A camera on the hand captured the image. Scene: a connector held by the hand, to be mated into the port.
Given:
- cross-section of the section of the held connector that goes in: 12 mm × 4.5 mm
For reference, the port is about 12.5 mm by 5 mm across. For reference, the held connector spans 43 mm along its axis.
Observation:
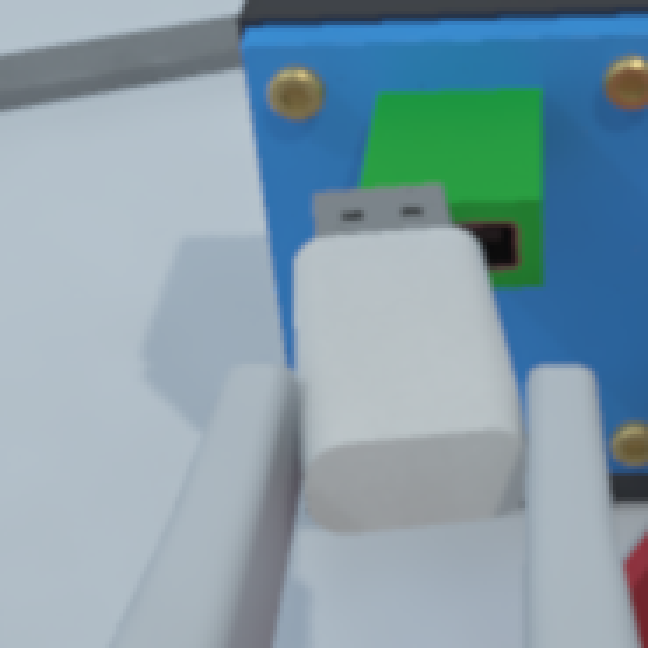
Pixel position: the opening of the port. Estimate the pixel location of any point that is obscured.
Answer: [451, 247]

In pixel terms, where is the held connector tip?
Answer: [379, 208]

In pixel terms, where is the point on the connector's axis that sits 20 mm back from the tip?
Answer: [394, 314]

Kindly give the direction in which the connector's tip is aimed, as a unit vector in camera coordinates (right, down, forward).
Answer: [-0.18, -0.36, 0.92]

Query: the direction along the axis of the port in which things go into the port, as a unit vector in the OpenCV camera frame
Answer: [-0.02, -0.48, 0.88]

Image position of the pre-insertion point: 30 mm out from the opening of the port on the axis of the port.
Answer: [432, 458]

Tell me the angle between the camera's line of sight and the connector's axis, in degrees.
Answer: 26°

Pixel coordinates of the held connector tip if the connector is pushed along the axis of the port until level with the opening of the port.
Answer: [383, 182]

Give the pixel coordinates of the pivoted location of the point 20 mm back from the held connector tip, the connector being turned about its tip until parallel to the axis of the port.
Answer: [356, 343]

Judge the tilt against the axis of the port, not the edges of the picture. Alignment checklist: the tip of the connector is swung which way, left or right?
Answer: left

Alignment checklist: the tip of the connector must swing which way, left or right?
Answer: right

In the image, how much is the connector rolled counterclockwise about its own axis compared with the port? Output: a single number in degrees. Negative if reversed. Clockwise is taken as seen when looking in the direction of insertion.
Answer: -3

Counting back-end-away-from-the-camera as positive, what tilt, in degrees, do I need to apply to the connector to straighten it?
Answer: 9 degrees

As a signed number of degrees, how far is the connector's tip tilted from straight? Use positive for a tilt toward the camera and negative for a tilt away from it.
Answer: -9°

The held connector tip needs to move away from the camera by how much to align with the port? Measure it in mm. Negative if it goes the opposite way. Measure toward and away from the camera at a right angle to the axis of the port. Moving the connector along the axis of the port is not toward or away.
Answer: +6.5

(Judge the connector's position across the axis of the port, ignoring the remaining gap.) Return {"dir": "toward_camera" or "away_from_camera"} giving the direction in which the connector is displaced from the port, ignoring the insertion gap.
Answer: {"dir": "toward_camera"}
